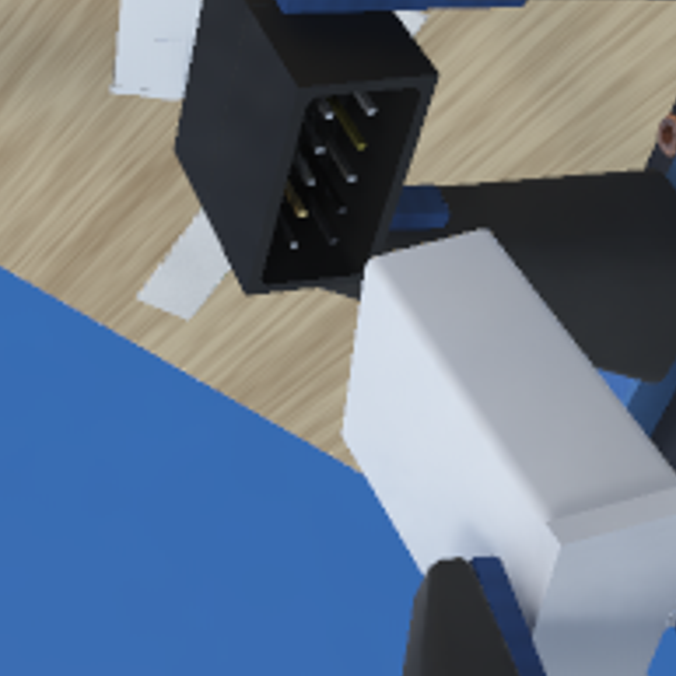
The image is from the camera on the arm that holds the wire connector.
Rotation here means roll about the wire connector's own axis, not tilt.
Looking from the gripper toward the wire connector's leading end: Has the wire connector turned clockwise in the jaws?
no
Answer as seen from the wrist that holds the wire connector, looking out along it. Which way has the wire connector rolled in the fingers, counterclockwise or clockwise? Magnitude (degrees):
counterclockwise, 8°
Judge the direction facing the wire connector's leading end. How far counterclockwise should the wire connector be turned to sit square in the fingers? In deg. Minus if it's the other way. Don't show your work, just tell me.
+8
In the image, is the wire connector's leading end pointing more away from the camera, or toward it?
away
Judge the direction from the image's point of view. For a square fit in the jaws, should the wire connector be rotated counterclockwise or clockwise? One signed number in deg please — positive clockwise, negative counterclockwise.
+8
